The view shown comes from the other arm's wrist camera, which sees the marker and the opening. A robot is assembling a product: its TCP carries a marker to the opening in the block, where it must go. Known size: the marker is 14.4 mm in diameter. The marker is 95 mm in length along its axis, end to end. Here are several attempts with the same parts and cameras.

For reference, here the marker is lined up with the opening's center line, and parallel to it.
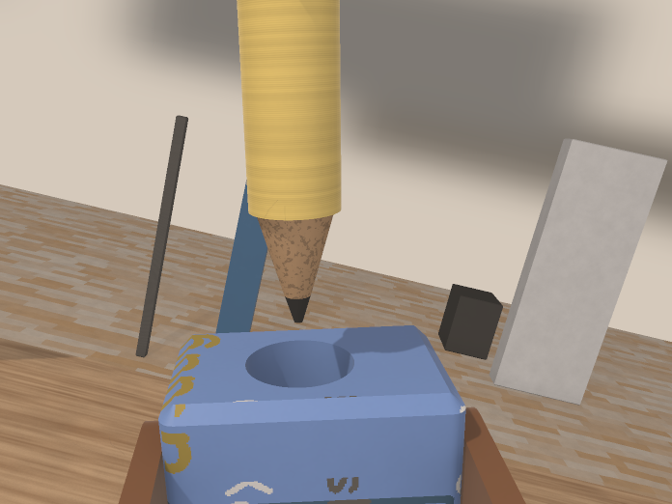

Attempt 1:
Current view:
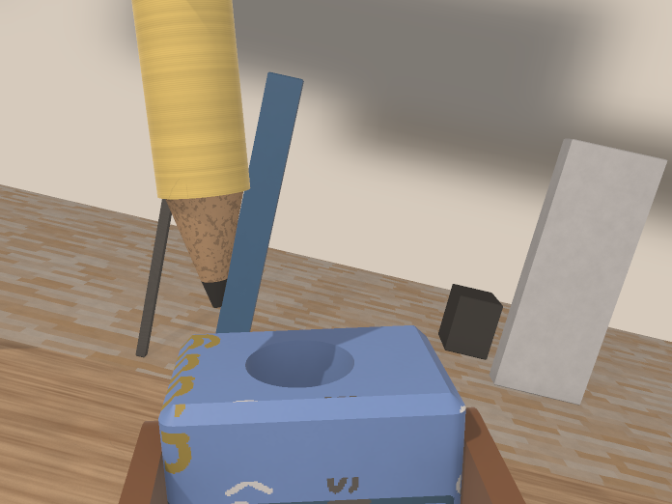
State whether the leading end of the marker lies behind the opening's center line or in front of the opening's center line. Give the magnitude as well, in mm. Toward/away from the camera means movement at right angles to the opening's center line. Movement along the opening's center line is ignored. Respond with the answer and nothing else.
0.9 mm behind
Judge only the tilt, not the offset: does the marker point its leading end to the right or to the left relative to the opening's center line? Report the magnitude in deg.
3 deg right
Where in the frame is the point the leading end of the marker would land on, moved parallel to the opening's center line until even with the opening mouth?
[221, 364]
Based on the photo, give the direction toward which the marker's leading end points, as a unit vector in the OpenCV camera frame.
[0.08, 0.96, 0.25]

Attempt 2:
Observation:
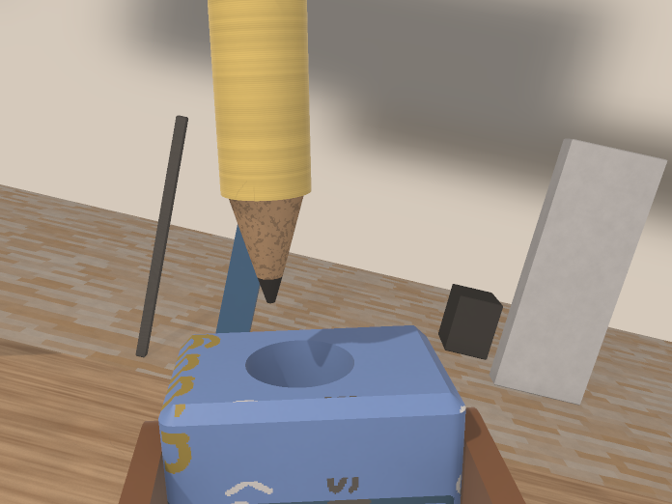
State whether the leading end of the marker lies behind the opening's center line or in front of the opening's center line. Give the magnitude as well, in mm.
3.4 mm behind
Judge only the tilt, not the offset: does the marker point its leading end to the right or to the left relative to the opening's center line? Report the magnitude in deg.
0 deg
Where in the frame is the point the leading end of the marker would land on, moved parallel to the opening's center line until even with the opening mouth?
[273, 354]
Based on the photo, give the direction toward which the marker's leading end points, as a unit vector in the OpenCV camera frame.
[0.04, 0.95, 0.32]

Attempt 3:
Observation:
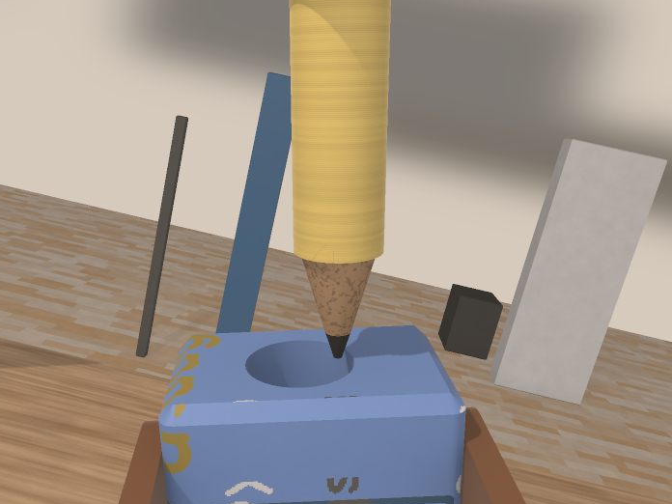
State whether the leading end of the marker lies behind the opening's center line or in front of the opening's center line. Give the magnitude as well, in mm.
1.5 mm behind
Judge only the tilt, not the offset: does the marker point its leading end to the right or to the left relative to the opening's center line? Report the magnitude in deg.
1 deg left
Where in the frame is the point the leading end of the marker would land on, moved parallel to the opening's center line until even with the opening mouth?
[337, 357]
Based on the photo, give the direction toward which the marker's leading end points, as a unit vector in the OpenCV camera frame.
[0.02, 0.95, 0.32]

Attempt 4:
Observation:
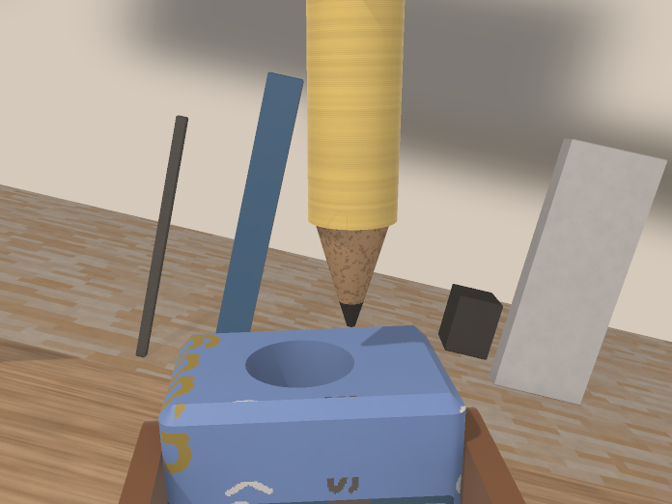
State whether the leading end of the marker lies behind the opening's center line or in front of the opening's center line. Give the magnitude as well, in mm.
5.1 mm behind
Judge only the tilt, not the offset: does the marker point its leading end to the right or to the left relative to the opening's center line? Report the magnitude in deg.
1 deg left
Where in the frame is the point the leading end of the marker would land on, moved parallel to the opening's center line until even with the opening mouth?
[351, 348]
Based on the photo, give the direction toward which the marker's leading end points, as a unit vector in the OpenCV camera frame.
[0.02, 0.95, 0.32]

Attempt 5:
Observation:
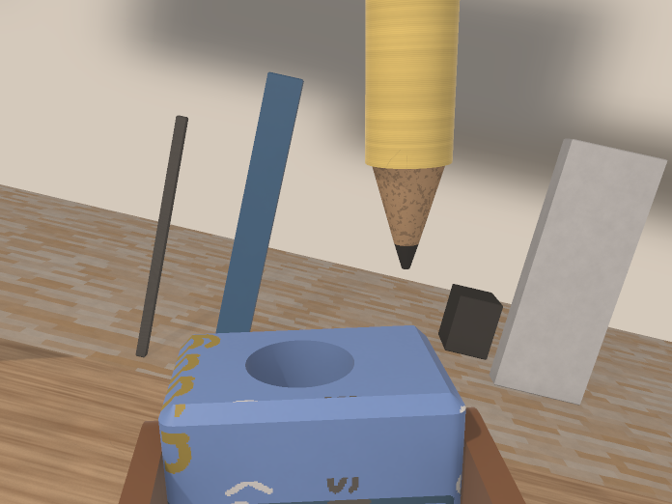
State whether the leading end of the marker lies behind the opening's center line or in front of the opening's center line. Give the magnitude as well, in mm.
12.6 mm behind
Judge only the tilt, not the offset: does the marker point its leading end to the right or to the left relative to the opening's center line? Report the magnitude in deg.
0 deg
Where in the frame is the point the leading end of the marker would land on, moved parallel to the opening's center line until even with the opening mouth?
[404, 333]
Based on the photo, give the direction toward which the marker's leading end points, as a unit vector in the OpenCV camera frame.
[0.04, 0.95, 0.32]
